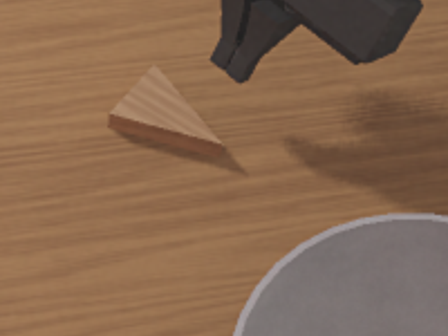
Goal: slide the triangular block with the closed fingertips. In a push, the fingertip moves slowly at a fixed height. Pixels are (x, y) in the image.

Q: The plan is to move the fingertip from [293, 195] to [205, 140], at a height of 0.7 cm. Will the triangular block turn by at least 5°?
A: No
